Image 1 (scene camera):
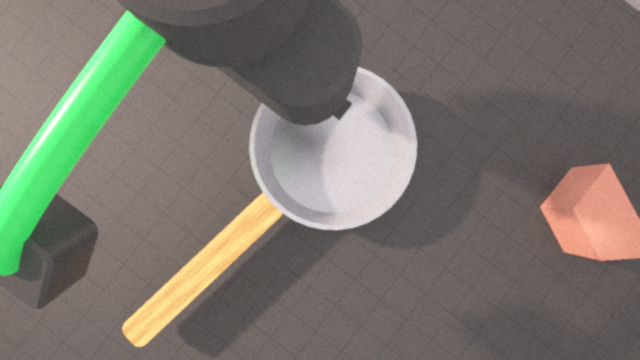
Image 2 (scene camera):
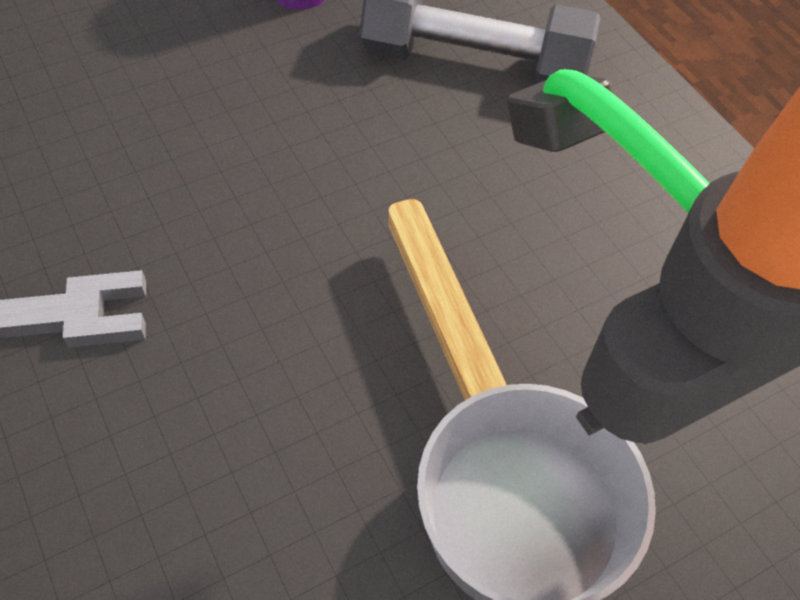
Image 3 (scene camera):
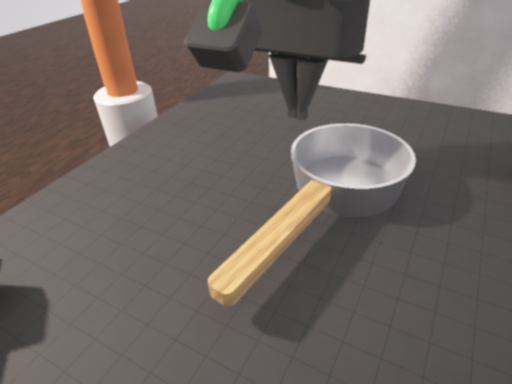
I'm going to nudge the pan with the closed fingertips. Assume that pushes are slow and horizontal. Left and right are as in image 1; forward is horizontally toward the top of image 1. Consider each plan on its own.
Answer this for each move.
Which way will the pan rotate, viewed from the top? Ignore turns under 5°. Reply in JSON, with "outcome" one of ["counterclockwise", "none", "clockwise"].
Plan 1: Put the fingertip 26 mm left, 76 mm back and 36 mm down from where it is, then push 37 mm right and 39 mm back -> {"outcome": "counterclockwise"}
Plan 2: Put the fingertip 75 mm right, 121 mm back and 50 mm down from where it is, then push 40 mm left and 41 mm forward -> {"outcome": "clockwise"}
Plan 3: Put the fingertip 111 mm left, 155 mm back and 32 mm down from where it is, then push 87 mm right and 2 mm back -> {"outcome": "counterclockwise"}
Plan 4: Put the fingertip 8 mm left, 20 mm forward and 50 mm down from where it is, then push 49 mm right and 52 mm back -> {"outcome": "clockwise"}
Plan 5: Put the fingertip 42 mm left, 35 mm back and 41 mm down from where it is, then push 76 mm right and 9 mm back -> {"outcome": "clockwise"}
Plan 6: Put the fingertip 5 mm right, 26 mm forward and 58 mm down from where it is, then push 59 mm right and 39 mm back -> {"outcome": "clockwise"}
